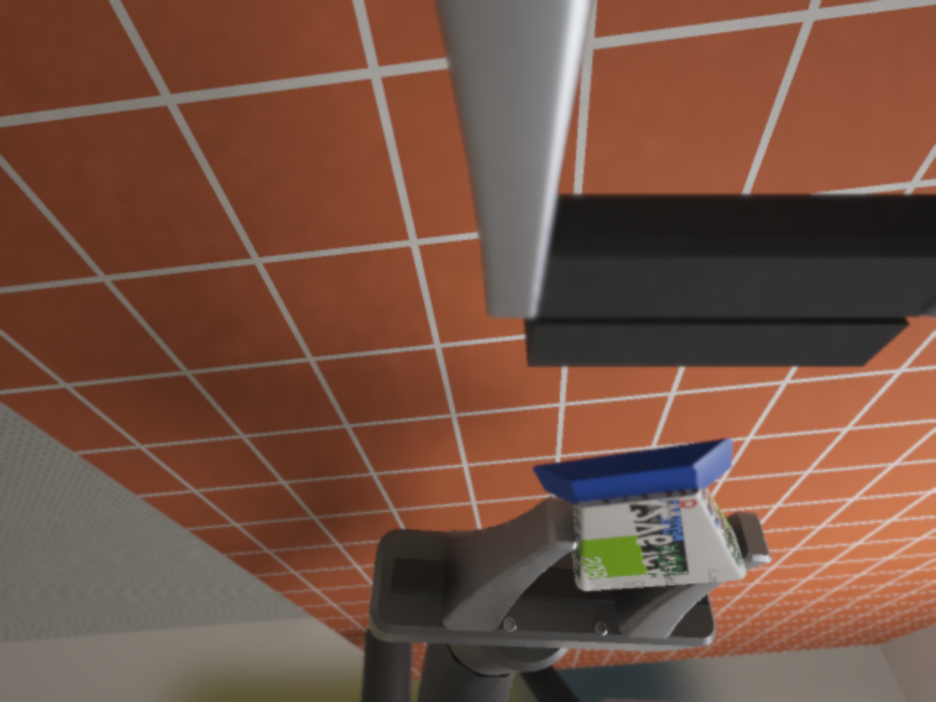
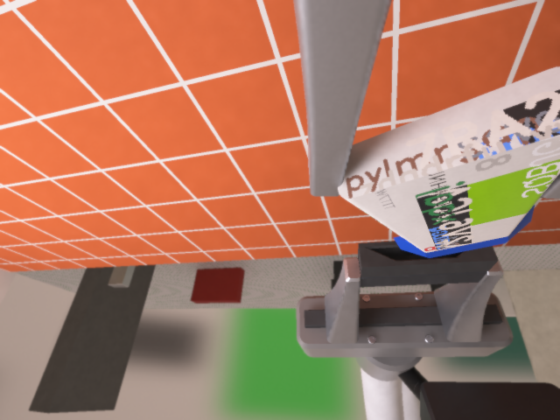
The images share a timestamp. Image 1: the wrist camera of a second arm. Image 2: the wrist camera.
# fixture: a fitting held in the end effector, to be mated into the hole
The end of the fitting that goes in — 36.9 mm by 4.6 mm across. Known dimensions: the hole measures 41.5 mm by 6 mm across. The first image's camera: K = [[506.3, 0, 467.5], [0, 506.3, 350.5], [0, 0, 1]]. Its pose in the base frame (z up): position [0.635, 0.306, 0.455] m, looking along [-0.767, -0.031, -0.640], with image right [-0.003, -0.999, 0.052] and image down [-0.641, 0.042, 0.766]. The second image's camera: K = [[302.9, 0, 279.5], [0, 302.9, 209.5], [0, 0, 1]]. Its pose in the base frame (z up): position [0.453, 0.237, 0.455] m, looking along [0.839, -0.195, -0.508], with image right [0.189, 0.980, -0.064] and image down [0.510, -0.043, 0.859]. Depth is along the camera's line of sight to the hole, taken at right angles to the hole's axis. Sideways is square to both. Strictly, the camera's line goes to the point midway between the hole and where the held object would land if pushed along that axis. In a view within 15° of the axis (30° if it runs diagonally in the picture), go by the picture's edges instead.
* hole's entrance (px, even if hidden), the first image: (685, 337)
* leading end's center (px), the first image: (628, 462)
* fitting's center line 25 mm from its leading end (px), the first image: (642, 514)
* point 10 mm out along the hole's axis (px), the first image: (665, 372)
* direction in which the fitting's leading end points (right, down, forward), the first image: [-0.34, -0.61, -0.71]
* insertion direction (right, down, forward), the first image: [0.00, -0.59, -0.81]
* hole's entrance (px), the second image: (424, 251)
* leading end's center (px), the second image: (463, 244)
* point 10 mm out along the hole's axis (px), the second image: (429, 239)
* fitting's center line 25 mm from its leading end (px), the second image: (456, 210)
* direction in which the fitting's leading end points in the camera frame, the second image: [0.51, 0.44, 0.74]
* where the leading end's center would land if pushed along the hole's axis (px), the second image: (444, 274)
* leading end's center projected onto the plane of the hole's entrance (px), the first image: (671, 394)
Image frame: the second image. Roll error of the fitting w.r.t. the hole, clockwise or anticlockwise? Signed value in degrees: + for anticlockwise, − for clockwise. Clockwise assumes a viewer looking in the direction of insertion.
1
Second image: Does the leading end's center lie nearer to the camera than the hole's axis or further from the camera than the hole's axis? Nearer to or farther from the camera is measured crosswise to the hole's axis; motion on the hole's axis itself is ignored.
nearer
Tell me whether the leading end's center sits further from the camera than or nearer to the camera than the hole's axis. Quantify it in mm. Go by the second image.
5.7 mm nearer
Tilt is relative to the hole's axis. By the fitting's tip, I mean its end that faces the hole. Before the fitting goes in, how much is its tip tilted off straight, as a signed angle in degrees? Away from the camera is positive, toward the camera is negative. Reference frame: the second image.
+16°
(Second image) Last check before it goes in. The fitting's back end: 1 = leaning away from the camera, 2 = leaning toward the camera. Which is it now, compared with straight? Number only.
2
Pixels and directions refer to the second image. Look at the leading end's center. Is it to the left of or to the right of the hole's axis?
right
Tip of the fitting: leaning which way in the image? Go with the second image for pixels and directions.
Right
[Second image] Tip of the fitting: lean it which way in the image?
Left
